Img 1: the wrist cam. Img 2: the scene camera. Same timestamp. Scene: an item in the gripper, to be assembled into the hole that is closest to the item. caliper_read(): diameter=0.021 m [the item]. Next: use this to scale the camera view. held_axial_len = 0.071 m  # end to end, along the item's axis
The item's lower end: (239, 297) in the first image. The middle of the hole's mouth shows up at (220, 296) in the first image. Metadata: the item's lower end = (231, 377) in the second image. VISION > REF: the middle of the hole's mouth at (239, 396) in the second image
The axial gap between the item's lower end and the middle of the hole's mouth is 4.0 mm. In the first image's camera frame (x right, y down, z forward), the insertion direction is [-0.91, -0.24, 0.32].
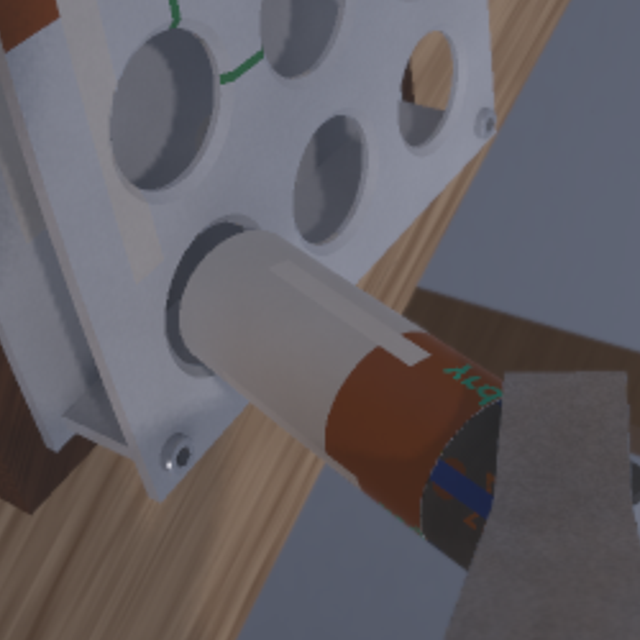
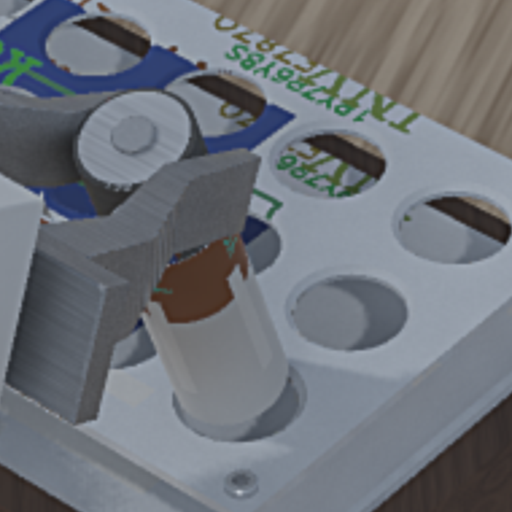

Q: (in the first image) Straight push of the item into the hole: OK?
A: Not yet. Tilt the item's tail end 13° toward the top of the picture and 11° further from the camera, pivoting on its tip. Move the item 0.8 mm toward the bottom of the picture and 1.3 mm further from the camera. Then push it straight in.
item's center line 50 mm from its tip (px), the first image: (491, 478)
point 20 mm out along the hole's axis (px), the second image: (234, 312)
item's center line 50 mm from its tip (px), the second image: (164, 211)
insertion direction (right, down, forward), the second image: [0.05, 0.68, 0.74]
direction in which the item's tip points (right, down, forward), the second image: [0.24, 0.48, 0.84]
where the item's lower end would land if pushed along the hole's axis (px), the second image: (232, 393)
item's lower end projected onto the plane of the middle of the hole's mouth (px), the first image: (217, 289)
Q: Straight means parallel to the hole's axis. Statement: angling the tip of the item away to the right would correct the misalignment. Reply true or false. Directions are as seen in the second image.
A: false
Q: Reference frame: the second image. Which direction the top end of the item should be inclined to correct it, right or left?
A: It should be inclined to the right.
